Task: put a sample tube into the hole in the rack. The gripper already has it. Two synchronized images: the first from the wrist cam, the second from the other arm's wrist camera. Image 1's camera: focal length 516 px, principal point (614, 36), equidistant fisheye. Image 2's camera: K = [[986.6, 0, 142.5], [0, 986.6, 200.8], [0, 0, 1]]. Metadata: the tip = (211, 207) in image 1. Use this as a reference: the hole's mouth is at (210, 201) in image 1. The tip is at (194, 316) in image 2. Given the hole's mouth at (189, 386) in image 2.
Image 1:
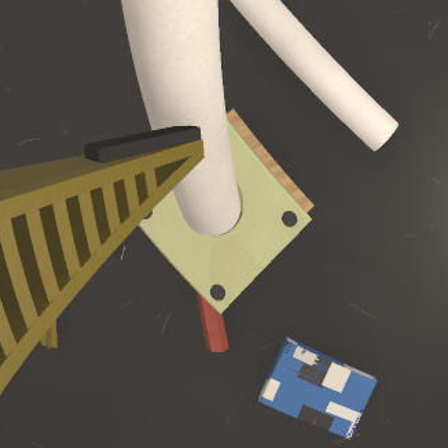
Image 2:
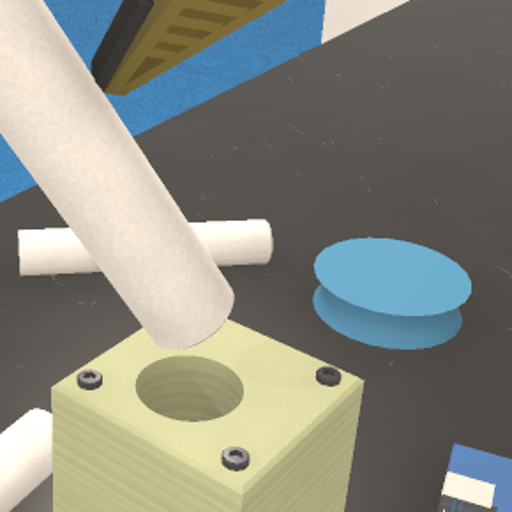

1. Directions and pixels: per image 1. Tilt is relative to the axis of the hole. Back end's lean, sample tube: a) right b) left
b
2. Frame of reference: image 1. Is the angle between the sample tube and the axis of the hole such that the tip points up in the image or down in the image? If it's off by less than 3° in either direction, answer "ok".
down
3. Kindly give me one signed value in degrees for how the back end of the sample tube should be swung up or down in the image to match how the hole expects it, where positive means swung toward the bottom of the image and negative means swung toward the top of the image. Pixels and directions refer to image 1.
+31°
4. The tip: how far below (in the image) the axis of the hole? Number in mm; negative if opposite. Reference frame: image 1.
0.3
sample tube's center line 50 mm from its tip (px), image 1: (184, 99)
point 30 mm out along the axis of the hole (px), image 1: (200, 210)
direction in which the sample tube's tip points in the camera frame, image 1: [-0.47, 0.69, 0.55]
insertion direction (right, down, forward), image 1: [-0.62, 0.21, 0.75]
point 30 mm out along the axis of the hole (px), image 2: (197, 258)
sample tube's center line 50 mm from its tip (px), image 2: (59, 123)
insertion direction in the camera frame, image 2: [-0.03, 0.90, 0.44]
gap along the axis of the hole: 15.7 mm
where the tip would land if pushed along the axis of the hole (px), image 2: (190, 381)
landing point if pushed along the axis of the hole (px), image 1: (215, 202)
